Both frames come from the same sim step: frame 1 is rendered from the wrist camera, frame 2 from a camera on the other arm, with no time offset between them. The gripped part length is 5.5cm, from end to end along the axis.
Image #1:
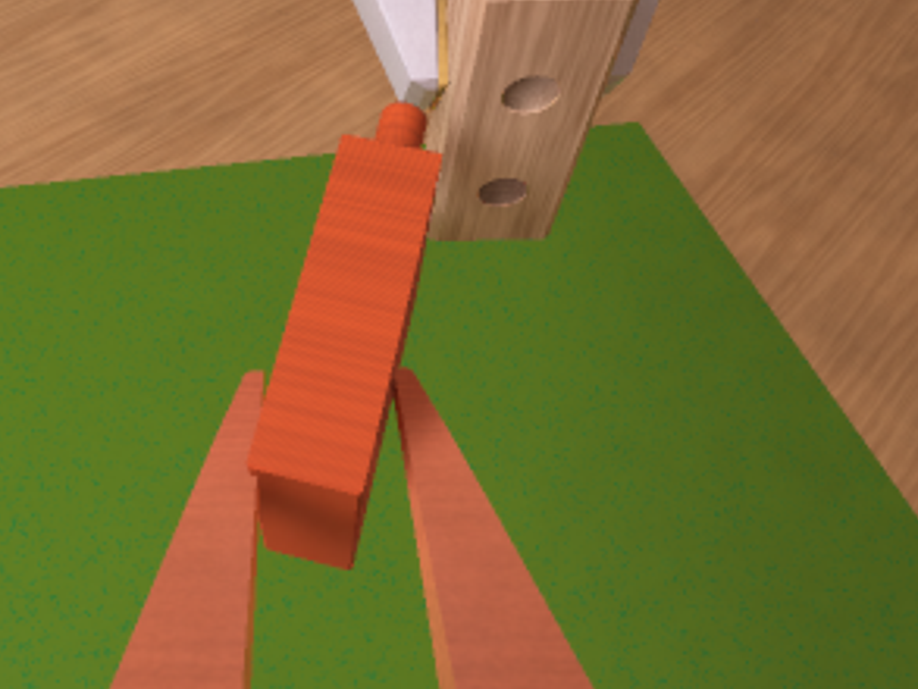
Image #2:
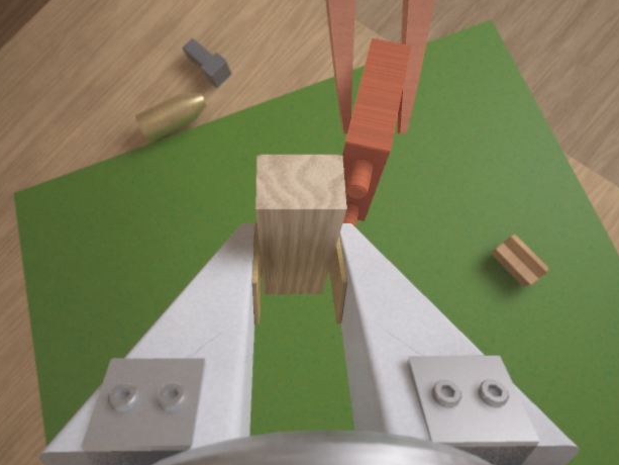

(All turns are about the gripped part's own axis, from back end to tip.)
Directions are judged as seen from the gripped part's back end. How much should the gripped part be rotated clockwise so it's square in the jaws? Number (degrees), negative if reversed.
0.2
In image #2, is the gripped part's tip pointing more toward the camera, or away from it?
Toward
